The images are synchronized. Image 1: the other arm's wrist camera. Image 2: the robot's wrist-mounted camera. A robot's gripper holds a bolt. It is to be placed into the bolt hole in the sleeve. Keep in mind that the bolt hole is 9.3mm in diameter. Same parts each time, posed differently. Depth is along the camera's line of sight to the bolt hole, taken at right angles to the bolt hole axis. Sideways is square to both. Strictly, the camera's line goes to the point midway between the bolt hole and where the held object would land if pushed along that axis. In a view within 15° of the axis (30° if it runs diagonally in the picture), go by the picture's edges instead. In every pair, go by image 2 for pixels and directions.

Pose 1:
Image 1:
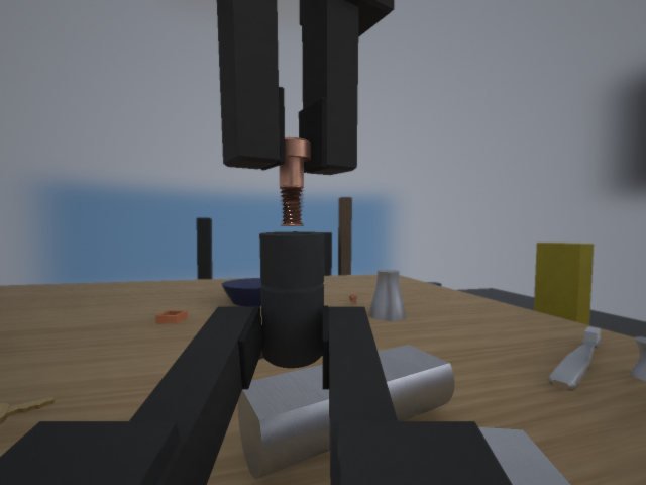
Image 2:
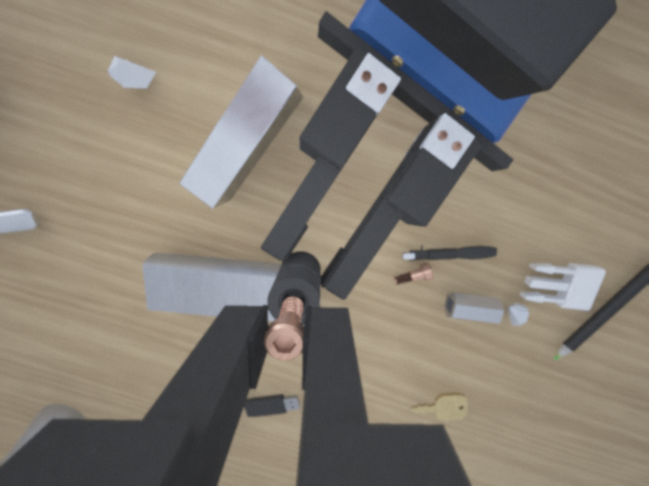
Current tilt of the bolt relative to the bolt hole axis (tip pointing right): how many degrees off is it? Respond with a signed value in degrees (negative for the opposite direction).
0.0

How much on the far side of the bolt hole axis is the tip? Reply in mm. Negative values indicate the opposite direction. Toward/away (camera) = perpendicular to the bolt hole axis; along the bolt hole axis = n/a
0

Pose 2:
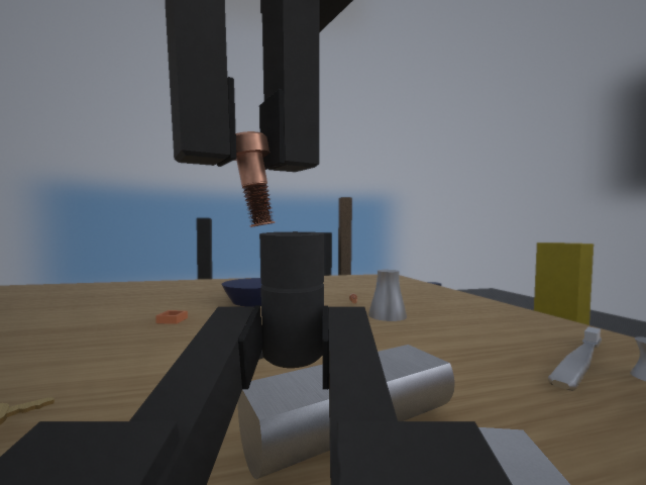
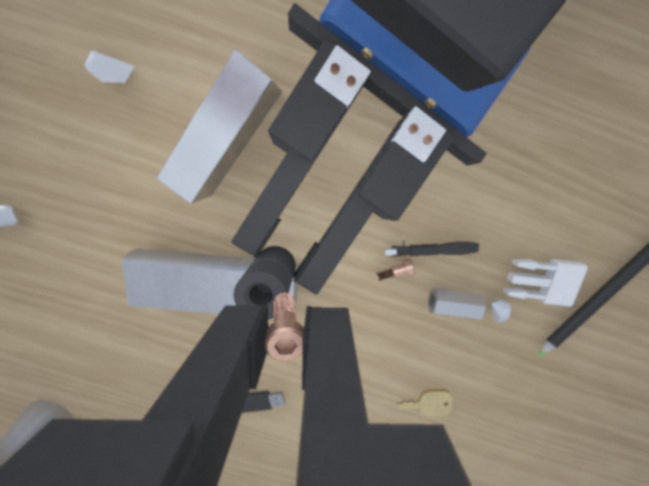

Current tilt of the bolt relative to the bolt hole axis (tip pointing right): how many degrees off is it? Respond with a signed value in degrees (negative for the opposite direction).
-9.6

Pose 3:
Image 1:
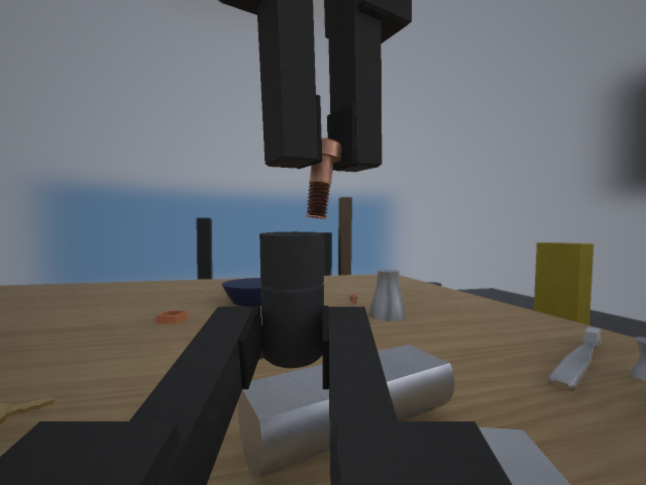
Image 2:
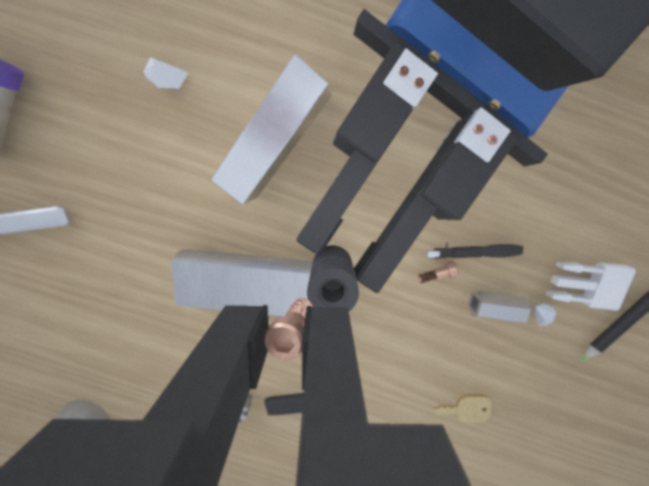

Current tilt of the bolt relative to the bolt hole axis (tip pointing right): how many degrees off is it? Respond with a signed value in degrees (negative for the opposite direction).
7.9

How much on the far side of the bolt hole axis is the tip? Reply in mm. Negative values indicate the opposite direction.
5
